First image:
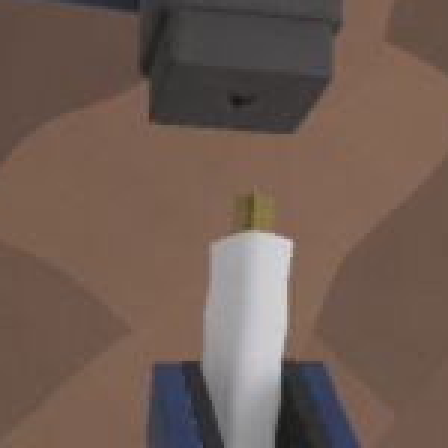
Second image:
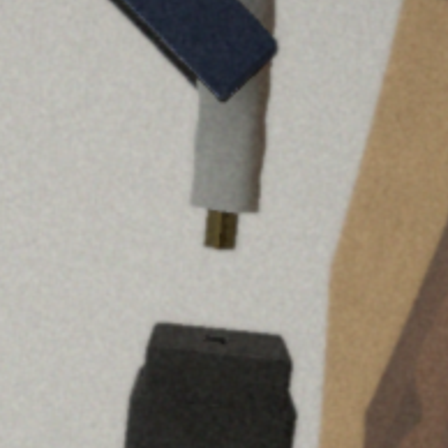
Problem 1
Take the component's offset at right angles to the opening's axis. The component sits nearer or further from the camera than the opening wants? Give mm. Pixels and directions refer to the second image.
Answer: Further, 1.7 mm.
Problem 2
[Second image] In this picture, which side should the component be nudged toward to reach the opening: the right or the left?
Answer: It should be nudged toward the right.
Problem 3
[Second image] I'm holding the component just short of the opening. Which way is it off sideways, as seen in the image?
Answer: Left.
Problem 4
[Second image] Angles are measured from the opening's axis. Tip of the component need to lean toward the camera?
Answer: Yes
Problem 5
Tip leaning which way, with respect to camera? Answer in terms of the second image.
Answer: Away from the camera.
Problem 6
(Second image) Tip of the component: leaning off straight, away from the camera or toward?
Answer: Away
